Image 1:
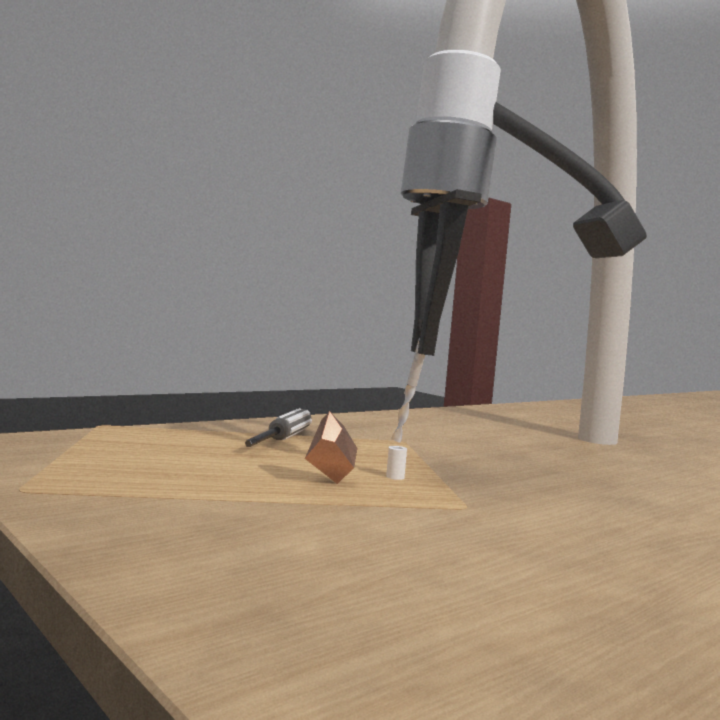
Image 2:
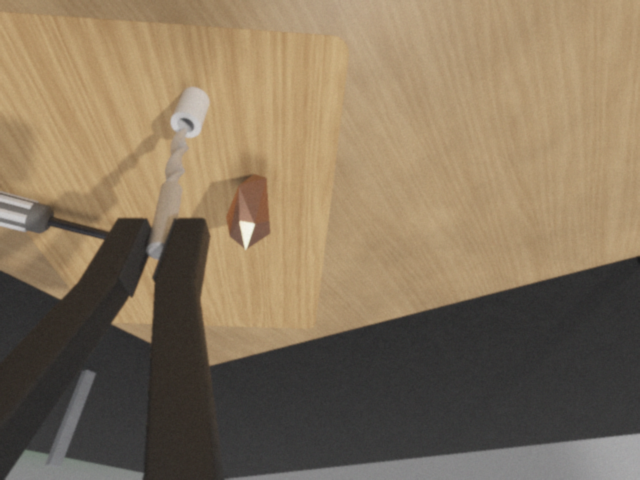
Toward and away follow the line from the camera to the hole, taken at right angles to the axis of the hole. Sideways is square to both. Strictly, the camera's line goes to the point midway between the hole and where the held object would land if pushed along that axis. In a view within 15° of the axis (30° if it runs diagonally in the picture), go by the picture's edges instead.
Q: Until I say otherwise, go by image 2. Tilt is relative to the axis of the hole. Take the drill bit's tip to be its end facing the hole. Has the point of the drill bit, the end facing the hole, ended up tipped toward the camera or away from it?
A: Away from it
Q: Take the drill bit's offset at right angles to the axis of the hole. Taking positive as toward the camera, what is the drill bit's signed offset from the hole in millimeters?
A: -2.0 mm
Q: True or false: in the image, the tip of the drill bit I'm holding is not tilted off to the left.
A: False
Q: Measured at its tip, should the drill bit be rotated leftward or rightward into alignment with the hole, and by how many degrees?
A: Rightward, 4°
